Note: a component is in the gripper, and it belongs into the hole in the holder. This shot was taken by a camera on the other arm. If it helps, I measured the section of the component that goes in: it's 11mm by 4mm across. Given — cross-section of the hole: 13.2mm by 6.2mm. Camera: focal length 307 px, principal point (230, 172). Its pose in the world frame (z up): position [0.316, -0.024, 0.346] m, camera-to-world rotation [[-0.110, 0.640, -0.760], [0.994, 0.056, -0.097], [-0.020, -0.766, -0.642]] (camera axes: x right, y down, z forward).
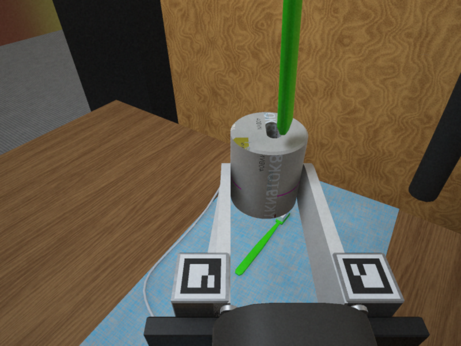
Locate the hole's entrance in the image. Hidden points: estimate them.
(273, 129)
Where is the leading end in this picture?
(284, 131)
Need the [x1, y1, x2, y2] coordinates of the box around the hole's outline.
[265, 122, 281, 138]
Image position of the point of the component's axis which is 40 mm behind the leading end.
(291, 20)
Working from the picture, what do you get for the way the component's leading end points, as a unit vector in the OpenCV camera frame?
[0.04, 0.82, 0.56]
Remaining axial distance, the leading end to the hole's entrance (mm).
5.2 mm
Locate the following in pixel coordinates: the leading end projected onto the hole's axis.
(274, 119)
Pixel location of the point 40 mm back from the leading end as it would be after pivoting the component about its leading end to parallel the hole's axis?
(298, 23)
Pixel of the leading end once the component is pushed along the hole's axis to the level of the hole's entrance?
(282, 142)
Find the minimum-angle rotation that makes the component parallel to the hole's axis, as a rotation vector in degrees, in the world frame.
[-3, 5, 0]
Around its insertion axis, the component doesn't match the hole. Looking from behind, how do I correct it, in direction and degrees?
Counter-clockwise by 26°
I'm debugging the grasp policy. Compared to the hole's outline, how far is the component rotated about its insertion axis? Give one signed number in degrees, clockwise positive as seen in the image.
26°
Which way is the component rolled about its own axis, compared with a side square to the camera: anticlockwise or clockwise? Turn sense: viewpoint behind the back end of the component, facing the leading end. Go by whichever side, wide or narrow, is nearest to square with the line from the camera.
Clockwise
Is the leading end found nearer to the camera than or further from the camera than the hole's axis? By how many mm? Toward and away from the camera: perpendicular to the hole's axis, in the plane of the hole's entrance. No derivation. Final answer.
Nearer, 8.9 mm
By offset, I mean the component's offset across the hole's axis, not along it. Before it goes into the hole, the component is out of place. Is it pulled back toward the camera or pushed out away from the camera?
Pulled back
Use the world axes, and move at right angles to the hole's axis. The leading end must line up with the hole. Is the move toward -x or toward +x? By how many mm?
-x, 9.2 mm
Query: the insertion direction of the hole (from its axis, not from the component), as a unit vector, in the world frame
[0.00, -0.02, -1.00]
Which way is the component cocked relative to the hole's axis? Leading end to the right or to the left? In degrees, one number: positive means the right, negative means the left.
3
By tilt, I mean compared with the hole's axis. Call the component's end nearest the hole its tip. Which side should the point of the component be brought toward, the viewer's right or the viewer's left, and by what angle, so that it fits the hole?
The viewer's left, 3°
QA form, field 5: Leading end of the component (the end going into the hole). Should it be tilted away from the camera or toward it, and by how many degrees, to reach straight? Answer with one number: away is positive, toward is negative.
5°
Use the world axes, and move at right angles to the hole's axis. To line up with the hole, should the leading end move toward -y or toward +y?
-y
